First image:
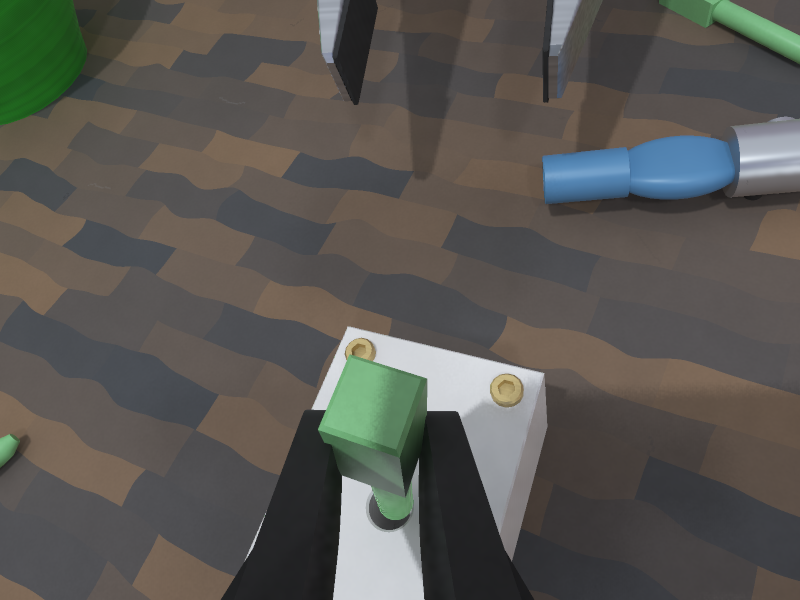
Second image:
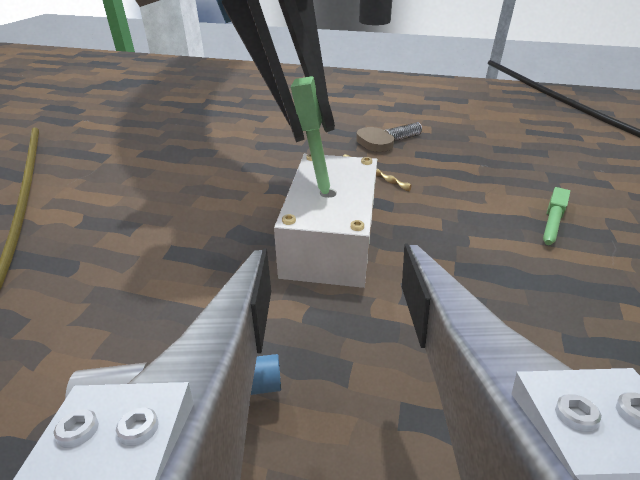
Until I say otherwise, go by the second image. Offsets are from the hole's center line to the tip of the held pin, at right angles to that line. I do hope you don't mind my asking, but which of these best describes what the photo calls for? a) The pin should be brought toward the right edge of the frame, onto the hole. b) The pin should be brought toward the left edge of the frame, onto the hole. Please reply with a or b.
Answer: a
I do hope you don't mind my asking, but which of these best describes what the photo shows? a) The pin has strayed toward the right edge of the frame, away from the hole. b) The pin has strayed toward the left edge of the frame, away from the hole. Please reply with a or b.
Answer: b
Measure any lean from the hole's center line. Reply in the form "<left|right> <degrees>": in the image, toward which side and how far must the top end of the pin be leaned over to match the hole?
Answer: right 11
